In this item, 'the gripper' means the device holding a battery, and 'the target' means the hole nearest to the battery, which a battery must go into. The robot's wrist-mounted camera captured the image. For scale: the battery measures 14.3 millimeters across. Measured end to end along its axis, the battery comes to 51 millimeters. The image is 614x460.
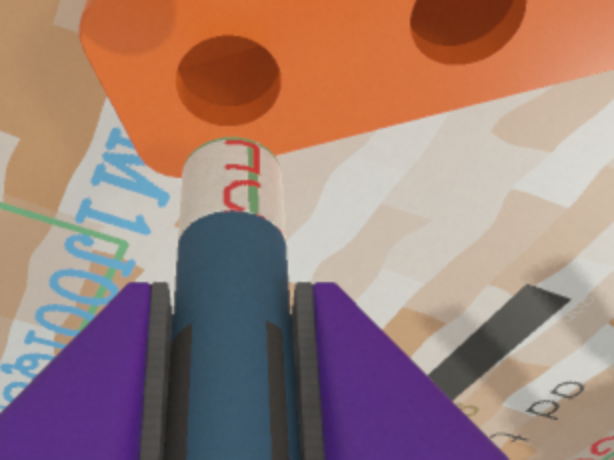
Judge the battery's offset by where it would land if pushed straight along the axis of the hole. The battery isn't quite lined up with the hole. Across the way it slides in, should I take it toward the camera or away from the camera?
toward
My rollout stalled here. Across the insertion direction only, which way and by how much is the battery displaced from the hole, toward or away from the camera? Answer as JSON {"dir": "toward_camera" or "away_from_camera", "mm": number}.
{"dir": "away_from_camera", "mm": 4}
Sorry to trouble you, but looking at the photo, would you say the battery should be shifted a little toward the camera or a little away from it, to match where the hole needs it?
toward
